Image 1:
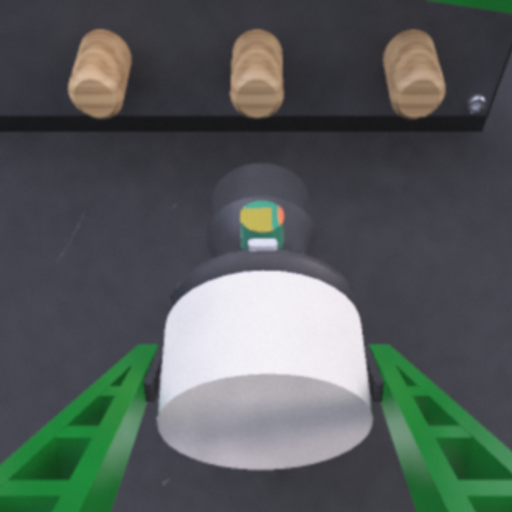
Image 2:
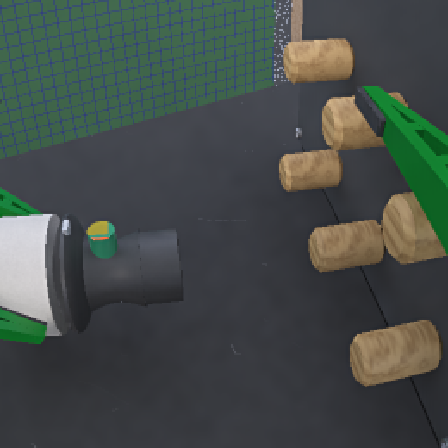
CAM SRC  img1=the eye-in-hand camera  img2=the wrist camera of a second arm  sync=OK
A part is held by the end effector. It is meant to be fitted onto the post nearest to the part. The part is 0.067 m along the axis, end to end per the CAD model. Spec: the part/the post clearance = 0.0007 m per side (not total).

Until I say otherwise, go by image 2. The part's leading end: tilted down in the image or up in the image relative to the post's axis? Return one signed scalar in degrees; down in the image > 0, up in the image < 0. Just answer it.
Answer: -0.8

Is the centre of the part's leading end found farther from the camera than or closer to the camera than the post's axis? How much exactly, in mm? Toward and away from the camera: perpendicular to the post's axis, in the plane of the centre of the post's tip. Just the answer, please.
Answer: 2.4 mm closer

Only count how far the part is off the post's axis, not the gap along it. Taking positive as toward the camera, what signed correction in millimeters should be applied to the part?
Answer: -2.4 mm
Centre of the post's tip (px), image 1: x=256, y=98
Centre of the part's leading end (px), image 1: x=260, y=203
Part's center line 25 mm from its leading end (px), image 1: x=262, y=274
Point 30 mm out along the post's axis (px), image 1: x=256, y=160
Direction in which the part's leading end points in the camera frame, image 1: [-0.02, -0.85, 0.52]
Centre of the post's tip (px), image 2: x=314, y=250
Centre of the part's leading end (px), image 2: x=180, y=264
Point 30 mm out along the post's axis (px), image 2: x=234, y=260
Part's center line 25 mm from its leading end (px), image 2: x=110, y=271
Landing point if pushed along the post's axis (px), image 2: x=315, y=249
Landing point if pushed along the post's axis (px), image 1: x=261, y=92

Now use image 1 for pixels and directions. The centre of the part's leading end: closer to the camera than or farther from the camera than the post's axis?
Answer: Closer

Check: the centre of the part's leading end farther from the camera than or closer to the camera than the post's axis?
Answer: Closer
